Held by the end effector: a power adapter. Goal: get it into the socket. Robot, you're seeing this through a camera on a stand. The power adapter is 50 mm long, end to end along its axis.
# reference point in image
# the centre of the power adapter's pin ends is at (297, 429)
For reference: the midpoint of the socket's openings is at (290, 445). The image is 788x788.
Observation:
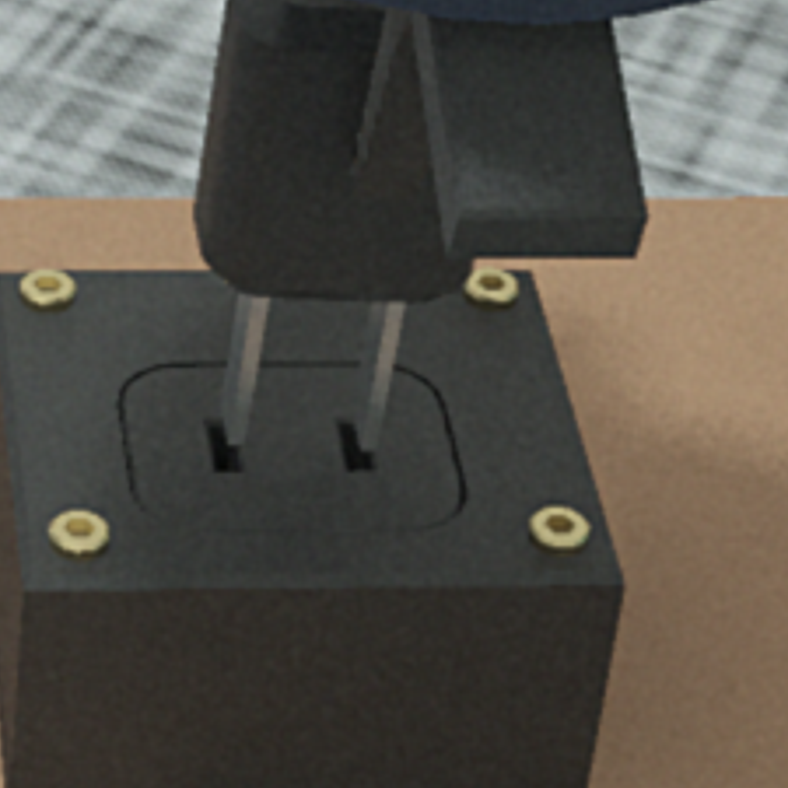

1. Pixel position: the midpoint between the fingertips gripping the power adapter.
(369, 89)
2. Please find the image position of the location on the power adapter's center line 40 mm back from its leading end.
(361, 74)
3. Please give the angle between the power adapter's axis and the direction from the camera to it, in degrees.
54 degrees
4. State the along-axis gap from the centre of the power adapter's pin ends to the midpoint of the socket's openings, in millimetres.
2.5 mm
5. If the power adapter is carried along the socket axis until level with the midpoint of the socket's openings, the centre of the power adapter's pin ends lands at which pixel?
(295, 450)
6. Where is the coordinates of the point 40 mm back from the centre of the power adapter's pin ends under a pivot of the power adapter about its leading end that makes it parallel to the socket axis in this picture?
(338, 81)
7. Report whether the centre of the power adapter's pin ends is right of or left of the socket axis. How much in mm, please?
right, 0.5 mm
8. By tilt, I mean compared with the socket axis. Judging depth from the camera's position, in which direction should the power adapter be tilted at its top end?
Toward the camera's position
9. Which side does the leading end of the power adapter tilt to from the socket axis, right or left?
left
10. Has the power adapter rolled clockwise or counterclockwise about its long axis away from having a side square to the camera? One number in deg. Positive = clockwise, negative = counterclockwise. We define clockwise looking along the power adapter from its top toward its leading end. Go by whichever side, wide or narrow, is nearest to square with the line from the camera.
-14
